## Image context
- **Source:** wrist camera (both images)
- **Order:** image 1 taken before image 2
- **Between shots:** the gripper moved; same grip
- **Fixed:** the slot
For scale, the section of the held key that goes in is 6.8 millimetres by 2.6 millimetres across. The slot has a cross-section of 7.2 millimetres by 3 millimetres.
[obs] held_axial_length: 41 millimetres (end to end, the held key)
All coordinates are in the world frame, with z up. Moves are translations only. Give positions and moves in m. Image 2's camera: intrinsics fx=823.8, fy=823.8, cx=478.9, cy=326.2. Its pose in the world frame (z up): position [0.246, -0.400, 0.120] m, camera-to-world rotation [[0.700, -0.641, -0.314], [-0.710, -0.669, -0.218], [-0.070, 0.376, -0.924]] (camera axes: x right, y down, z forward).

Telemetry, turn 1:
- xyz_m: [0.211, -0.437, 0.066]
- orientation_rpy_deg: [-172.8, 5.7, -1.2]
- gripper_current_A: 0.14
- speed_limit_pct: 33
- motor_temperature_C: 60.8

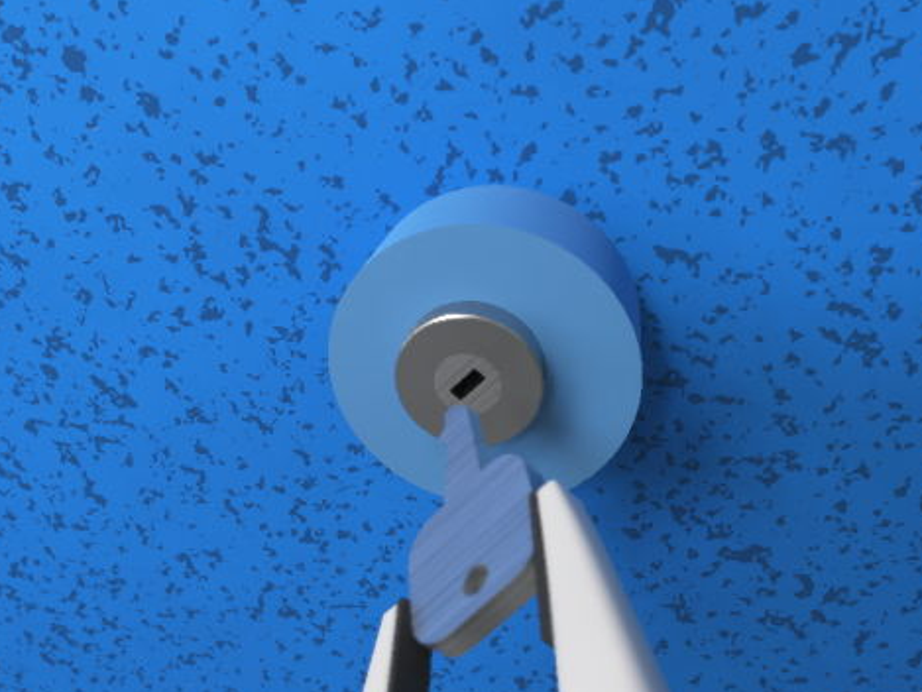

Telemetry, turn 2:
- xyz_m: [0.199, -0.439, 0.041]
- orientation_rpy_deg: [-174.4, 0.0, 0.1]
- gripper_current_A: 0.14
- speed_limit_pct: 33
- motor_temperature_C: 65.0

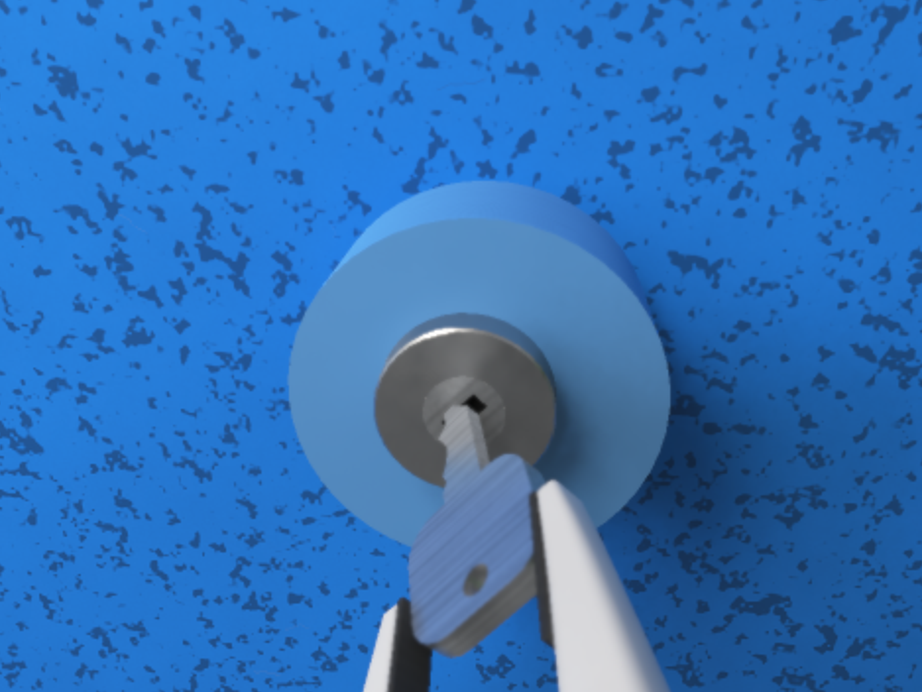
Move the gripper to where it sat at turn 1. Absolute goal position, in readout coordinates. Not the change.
[0.211, -0.437, 0.066]
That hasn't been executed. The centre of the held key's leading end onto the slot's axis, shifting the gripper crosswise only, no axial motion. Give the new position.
[0.200, -0.440, 0.041]
